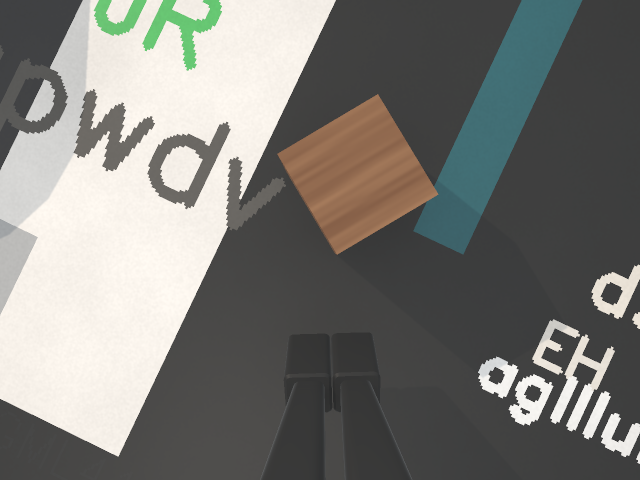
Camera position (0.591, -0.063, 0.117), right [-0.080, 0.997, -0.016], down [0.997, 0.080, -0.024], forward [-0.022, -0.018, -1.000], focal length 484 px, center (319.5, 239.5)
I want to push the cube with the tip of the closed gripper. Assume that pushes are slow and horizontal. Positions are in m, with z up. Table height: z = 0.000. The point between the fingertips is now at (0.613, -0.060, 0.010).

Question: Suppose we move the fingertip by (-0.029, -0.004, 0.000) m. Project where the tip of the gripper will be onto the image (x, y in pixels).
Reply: (324, 221)

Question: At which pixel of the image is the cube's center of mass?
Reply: (354, 182)

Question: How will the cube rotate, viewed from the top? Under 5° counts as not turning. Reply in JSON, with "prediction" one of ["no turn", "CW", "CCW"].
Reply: {"prediction": "CW"}

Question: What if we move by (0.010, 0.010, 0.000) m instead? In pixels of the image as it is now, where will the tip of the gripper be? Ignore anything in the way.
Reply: (373, 399)
